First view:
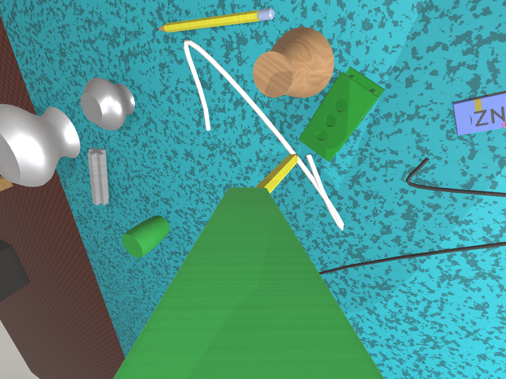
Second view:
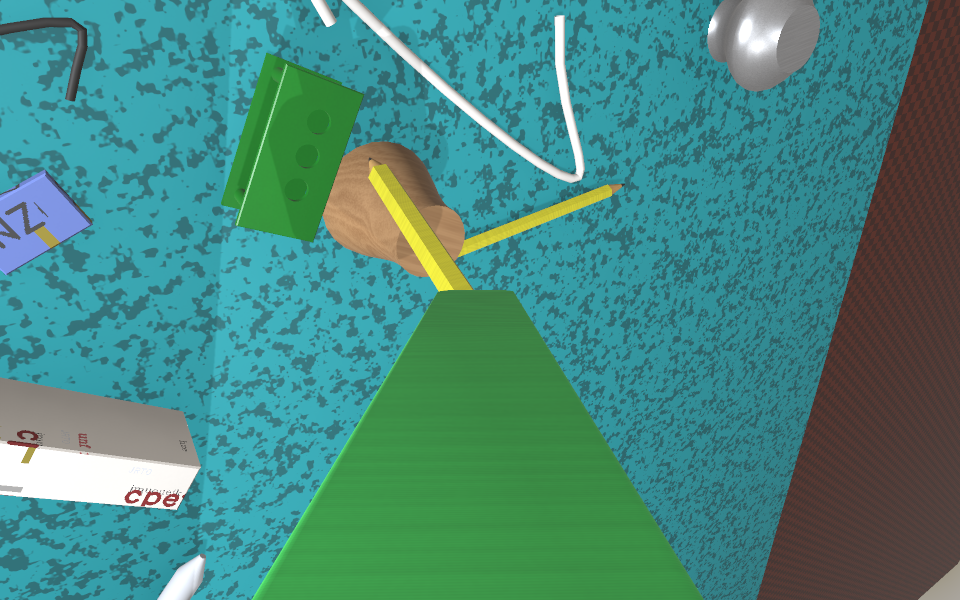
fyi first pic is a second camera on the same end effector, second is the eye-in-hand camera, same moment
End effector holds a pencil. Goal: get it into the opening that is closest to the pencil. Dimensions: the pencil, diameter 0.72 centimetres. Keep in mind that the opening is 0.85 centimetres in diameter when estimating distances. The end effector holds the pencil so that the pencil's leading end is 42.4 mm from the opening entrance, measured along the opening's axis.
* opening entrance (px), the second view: (319, 122)
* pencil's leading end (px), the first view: (297, 154)
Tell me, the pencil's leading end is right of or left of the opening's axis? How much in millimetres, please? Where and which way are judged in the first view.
left, 1 mm
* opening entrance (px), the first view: (321, 134)
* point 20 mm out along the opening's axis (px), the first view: (311, 143)
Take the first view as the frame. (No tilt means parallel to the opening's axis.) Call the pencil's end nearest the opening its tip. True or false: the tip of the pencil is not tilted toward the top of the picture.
True
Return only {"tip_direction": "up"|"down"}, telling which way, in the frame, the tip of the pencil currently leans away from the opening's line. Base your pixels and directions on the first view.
{"tip_direction": "down"}
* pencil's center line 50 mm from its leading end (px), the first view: (271, 181)
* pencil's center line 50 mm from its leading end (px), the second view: (426, 244)
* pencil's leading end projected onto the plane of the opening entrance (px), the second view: (321, 124)
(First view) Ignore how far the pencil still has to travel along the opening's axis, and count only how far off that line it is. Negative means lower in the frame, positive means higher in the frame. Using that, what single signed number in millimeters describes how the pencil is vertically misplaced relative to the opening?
+1 mm
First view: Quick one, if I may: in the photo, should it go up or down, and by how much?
Down, 1 mm
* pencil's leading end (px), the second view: (369, 158)
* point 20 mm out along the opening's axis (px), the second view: (340, 136)
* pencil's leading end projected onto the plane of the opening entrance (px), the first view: (320, 133)
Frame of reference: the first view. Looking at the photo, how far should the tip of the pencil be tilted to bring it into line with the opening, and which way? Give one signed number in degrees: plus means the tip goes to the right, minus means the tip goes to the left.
8°
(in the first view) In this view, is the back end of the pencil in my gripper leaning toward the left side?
No
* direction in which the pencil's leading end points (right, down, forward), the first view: [0.37, -0.36, 0.86]
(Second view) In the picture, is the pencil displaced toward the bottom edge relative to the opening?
Yes
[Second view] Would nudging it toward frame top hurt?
No
